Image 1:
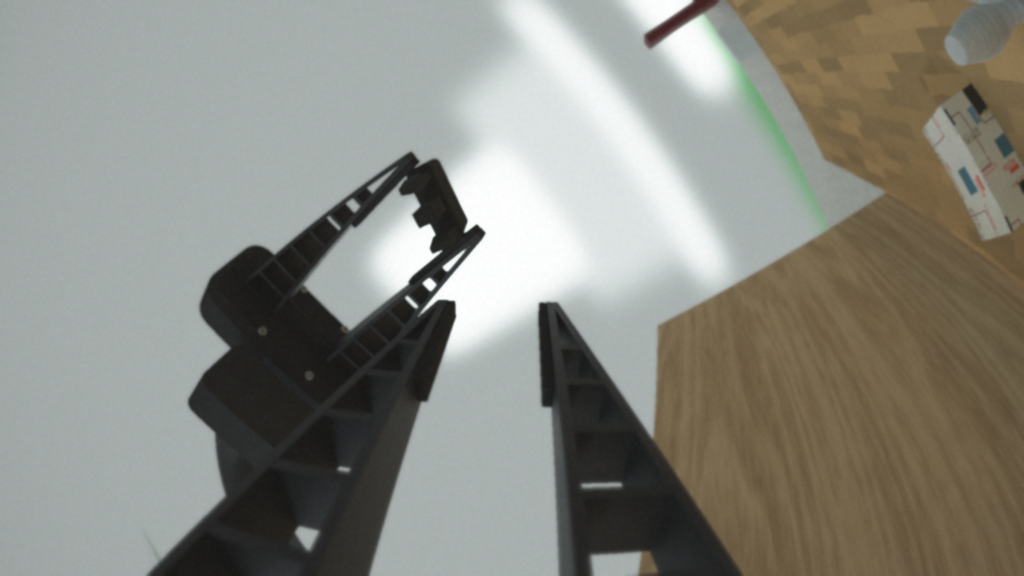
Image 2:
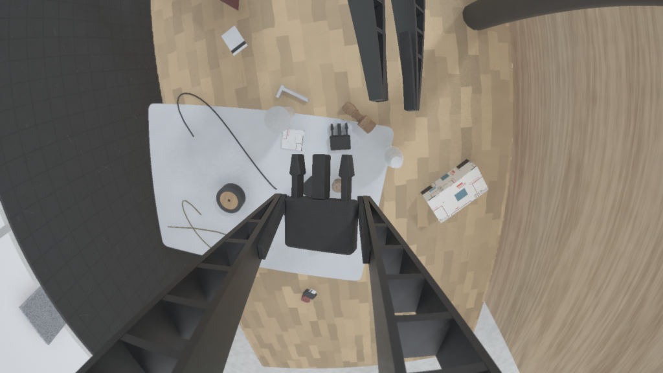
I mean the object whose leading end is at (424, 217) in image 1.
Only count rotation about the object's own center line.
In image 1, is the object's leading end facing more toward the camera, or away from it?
toward

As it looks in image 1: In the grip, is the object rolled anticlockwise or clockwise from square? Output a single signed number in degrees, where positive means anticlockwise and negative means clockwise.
-17

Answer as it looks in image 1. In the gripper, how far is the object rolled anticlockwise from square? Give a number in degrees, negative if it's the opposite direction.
-17

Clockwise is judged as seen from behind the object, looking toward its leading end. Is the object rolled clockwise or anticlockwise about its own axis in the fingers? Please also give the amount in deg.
anticlockwise, 17°
